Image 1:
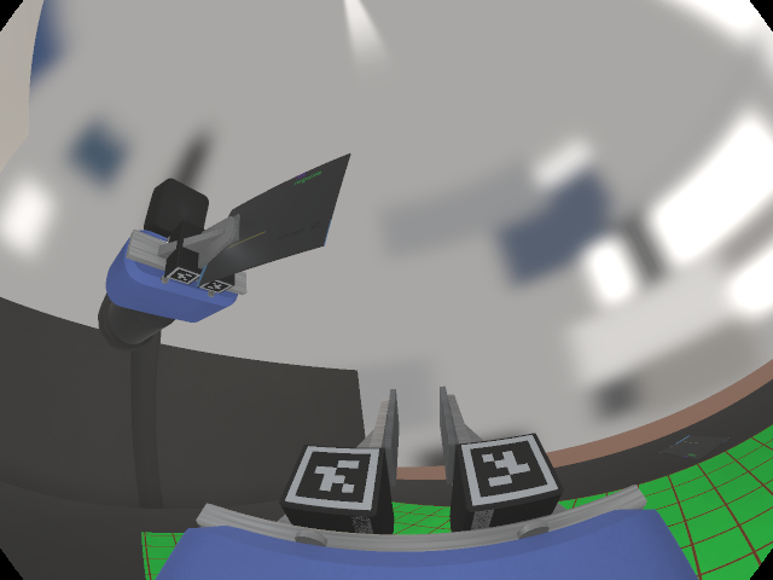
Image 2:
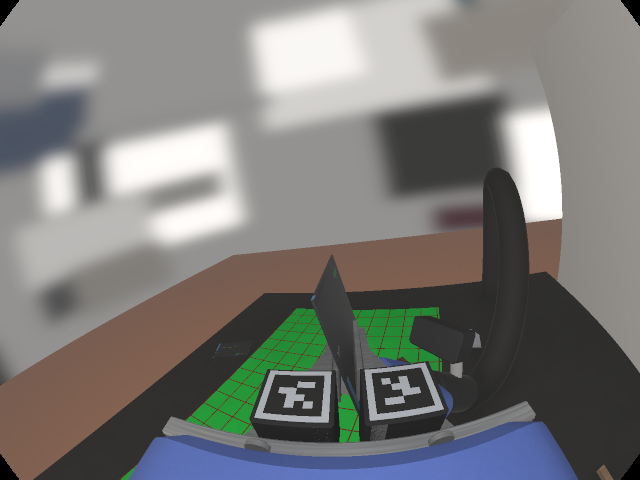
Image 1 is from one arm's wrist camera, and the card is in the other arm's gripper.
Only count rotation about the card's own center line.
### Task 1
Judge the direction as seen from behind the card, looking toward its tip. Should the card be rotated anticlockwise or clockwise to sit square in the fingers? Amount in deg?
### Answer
Clockwise, 16°
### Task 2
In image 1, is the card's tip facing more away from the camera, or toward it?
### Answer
Toward
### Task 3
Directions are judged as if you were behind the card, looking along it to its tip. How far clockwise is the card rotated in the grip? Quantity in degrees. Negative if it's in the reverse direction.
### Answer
-16
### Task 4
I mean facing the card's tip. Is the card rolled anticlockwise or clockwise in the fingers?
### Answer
Clockwise
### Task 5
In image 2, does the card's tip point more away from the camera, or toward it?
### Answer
Away
